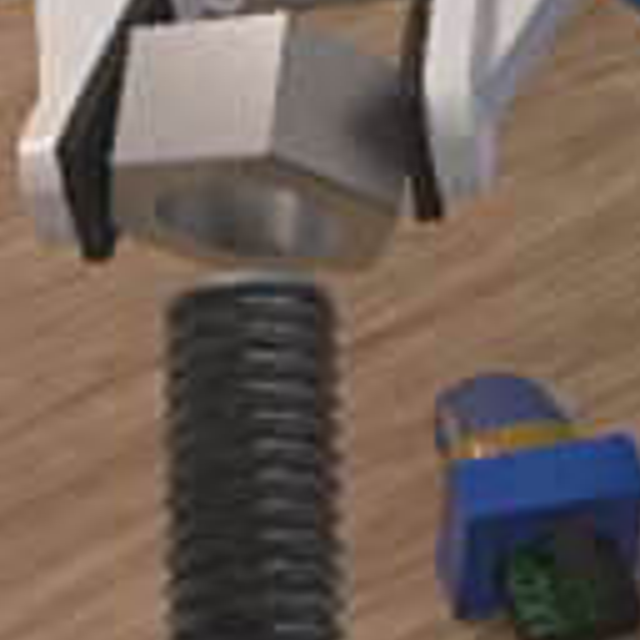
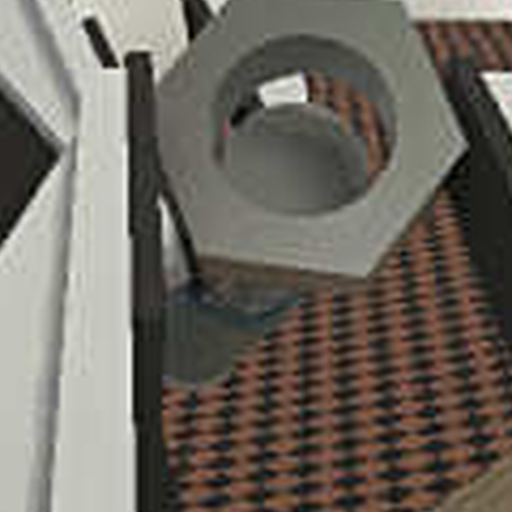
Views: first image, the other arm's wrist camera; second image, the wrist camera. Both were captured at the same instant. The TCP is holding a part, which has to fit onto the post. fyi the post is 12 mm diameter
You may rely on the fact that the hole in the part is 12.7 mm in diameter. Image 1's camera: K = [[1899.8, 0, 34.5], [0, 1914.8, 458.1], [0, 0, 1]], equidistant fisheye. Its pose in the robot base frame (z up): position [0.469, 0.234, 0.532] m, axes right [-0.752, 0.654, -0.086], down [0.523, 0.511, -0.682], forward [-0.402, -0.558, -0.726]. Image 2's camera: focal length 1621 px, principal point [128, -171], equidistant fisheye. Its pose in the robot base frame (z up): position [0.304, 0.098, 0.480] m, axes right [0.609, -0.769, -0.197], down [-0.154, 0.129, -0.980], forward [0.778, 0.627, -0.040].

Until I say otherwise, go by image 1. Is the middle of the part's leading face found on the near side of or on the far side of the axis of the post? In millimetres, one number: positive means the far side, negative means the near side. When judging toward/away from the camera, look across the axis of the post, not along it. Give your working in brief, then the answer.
Image 1: leading end at [247, 221], post at [249, 301]
Image 2: leading end at [305, 158], post at [295, 173]
Let g be the gap along the axis, d the offset away from image 1's camera, and s the offset to the right in image 1
s ≈ 0.0 mm
In image 1 it looks 5.4 mm out along the axis: 0.92 g - 0.38 d = 5.4
In image 2 it looks 0.0 mm across the axis (right is positive): 0.71 d - 0.7 s = 0.0
Solving: g = 5.9 mm, d = 0.0 mm
So: 0.0
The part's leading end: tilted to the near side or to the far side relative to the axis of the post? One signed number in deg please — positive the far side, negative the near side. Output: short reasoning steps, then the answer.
Leading end at [247, 221]
10 mm back along its center line: [264, 89]
If it were straight, that would be at [244, 91]
The difference has a component of 2.9 px to the near side
At about 6.93 px/mm, that's 2.9 / 6.93 = 0.4 mm
Its tail end leans asin(0.4 / 10) = 2° that way, so its leading end points to the far side
So: +2
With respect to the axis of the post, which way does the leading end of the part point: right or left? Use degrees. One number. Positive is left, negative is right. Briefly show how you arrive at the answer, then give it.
Leading end at [247, 221]
10 mm back along its center line: [264, 89]
If it were straight, that would be at [244, 91]
The difference has a component of 20.8 px right
At about 14.33 px/mm, that's 20.8 / 14.33 = 1.5 mm
Its tail end leans asin(1.5 / 10) = 9° that way, so its leading end points left
So: +9
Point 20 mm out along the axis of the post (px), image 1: [242, 39]
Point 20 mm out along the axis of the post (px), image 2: [334, 111]
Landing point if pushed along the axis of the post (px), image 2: [295, 174]
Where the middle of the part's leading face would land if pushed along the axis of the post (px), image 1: [249, 301]
